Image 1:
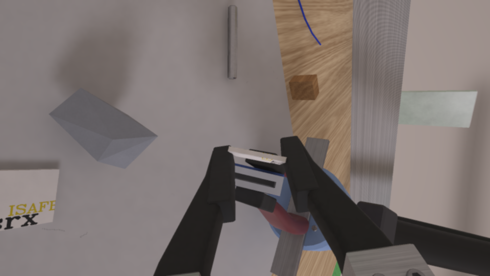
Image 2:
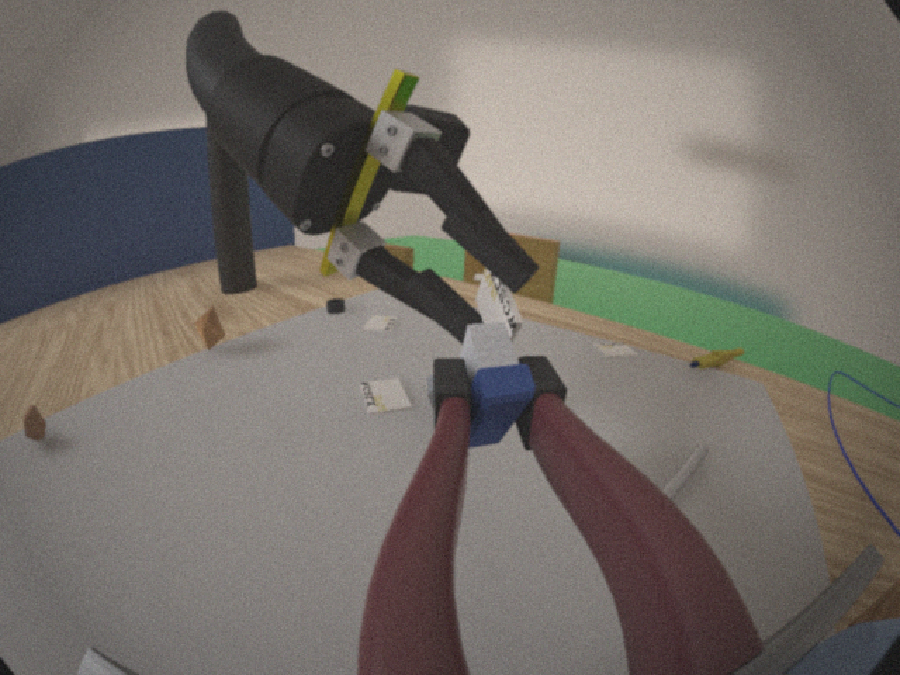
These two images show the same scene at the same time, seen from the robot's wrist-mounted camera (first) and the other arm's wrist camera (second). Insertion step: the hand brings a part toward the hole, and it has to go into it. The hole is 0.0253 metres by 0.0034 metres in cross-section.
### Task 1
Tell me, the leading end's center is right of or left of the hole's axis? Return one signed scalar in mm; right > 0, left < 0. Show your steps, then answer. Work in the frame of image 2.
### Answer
Leading end at (508, 346), hole at (476, 356)
Gap along the axis ≈ 2.5 mm
Pushed straight in, it lands at (511, 352)
Its miss has a component of 34.6 px right
Scale that way ≈ 3.17 px/mm
Offset = 34.6 / 3.17 = 10.9 mm
=> 10.9
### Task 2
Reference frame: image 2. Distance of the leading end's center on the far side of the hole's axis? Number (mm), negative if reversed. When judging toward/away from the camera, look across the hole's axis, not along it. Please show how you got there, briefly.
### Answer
Leading end at (508, 346), hole at (476, 356)
Gap along the axis ≈ 2.5 mm
Pushed straight in, it lands at (511, 352)
Its miss has a component of 7.0 px away from the camera
Scale that way ≈ 1.59 px/mm
Offset = 7.0 / 1.59 = 4.4 mm
=> 4.4
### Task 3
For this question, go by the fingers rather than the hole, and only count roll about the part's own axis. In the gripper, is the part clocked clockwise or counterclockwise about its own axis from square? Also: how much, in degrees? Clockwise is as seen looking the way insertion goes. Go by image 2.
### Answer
clockwise, 19°
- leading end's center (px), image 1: (257, 158)
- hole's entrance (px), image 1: (252, 179)
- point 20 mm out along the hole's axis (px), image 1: (251, 181)
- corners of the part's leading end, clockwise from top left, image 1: (236, 152), (279, 160), (279, 164), (235, 156)
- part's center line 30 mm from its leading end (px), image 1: (257, 154)
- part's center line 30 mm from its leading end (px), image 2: (485, 280)
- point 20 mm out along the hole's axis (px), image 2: (462, 307)
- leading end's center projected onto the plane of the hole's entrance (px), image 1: (257, 158)
